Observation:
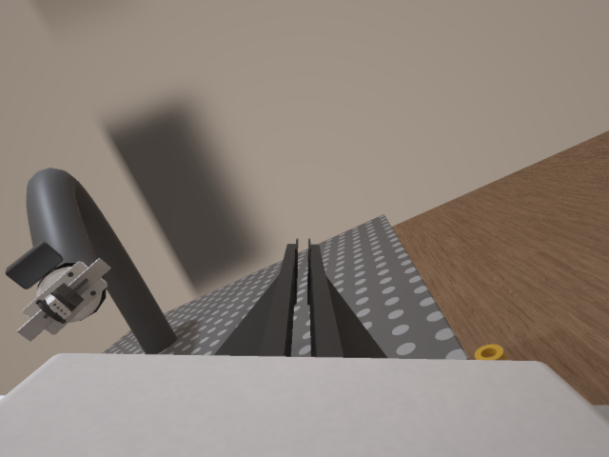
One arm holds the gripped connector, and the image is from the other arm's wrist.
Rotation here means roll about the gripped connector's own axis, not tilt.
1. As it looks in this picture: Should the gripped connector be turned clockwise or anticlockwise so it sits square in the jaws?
anticlockwise
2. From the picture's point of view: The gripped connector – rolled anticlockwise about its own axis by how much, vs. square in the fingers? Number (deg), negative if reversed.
-5
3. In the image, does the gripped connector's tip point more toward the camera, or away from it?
toward
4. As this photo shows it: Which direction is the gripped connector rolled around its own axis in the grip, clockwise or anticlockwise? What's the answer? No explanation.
clockwise
